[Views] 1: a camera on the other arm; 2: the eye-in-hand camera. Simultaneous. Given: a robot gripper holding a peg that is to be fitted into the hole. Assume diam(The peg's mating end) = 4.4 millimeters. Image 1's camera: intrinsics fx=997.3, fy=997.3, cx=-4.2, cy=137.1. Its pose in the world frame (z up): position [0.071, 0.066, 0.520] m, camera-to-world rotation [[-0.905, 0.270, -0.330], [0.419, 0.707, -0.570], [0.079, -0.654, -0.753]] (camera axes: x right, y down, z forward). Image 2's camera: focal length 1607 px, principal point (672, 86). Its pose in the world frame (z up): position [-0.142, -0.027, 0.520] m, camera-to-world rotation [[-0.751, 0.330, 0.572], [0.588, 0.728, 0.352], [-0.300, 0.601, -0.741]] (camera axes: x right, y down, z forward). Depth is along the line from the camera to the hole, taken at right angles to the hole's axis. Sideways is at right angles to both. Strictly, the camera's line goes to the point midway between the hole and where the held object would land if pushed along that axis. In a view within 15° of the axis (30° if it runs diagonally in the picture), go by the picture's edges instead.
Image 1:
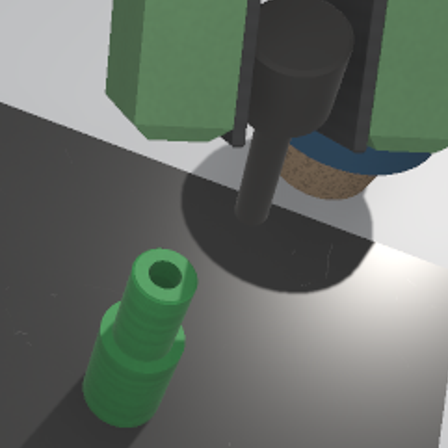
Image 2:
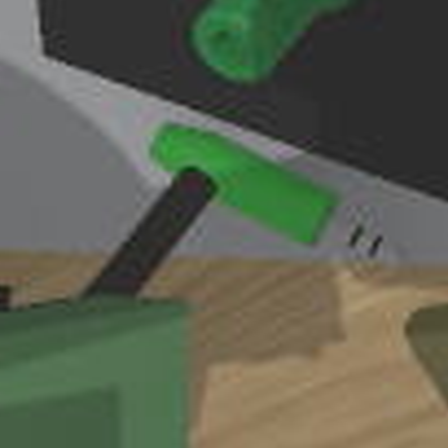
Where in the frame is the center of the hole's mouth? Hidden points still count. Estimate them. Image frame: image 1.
(165, 274)

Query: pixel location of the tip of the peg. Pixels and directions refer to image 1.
(251, 211)

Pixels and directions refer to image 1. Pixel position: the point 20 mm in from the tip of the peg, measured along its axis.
(273, 131)

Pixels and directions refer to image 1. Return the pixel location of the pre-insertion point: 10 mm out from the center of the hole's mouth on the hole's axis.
(179, 236)

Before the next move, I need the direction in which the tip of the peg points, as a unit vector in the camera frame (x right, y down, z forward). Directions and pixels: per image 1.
[0.09, 0.53, 0.84]

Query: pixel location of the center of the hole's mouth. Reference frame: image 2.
(230, 49)

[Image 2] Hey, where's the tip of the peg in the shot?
(200, 179)

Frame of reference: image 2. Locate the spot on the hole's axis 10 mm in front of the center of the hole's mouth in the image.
(185, 101)

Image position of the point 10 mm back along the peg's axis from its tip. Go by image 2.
(144, 251)

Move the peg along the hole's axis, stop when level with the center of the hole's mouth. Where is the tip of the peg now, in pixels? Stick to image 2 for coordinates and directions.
(290, 67)

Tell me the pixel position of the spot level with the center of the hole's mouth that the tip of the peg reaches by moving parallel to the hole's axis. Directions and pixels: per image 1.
(214, 291)

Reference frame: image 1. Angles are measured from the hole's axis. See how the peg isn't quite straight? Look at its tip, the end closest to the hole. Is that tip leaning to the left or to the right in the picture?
Right

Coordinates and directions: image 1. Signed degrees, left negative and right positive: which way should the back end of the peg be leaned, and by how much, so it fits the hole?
+5°

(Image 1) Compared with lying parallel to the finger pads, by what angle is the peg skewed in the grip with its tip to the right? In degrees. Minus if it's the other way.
10

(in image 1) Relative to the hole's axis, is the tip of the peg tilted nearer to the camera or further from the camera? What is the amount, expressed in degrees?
12° further

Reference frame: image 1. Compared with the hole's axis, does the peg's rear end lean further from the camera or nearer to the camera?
nearer

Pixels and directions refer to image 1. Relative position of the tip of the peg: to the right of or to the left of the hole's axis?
right

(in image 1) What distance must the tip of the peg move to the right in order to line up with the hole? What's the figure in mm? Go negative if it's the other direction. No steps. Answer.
-8

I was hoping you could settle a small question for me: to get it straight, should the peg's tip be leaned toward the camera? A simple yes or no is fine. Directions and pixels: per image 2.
No

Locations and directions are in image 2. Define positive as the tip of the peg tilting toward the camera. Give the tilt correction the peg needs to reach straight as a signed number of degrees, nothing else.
-13
